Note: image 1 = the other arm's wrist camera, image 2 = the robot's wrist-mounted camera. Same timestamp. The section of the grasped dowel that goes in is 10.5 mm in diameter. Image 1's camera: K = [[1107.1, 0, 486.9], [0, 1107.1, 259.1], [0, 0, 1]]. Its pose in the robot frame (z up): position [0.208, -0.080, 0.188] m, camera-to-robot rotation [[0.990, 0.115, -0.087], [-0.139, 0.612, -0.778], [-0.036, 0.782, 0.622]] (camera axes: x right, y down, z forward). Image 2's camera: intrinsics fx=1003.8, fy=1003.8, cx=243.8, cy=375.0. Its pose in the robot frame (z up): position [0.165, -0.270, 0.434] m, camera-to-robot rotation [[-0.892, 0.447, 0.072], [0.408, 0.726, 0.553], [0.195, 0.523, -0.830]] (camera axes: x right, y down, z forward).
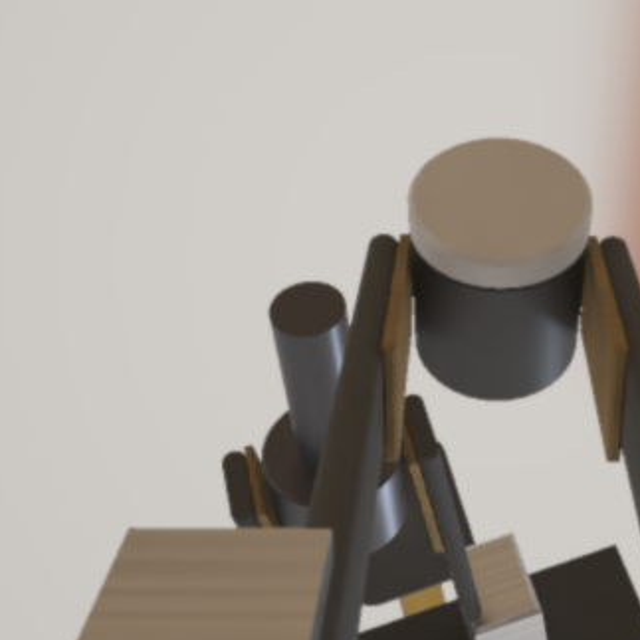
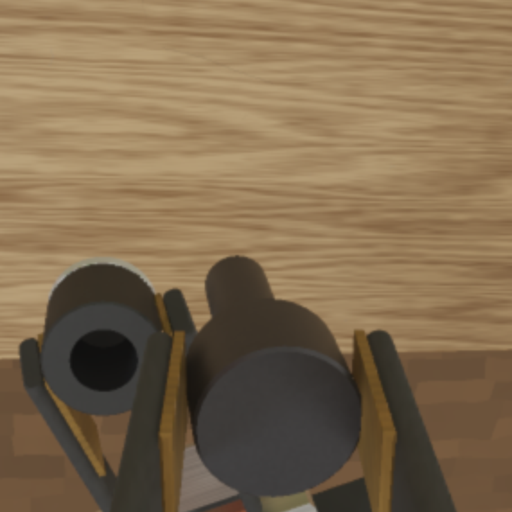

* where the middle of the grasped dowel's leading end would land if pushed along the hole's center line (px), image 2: (235, 283)
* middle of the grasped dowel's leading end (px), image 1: (307, 308)
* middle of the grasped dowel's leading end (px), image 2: (235, 285)
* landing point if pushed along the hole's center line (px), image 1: (306, 303)
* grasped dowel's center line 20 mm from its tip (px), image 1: (324, 401)
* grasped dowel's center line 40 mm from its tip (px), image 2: (271, 400)
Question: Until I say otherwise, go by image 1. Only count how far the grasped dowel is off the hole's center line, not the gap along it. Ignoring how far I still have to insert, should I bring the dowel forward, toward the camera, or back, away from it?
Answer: I should bring it forward.
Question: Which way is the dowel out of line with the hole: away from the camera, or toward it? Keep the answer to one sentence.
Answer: It is out of line away from the camera.
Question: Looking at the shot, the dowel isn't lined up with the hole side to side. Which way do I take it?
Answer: Right
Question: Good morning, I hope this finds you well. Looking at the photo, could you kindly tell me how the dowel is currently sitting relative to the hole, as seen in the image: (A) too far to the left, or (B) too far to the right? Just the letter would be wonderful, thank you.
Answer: A
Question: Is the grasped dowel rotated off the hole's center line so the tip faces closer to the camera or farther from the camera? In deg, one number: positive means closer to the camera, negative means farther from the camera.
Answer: -3
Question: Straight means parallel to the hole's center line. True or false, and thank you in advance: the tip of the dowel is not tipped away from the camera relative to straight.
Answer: False
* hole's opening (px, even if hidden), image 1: (495, 337)
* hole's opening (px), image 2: (103, 360)
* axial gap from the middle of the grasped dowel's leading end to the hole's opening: 1.0 mm
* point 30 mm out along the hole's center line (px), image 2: (104, 443)
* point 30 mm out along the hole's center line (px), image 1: (491, 462)
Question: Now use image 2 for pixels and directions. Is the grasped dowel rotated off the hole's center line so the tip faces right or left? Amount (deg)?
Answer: right, 1 degree
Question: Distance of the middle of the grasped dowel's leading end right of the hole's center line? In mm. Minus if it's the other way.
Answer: 24.0
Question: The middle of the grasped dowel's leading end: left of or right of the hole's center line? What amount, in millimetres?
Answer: right, 24.0 mm
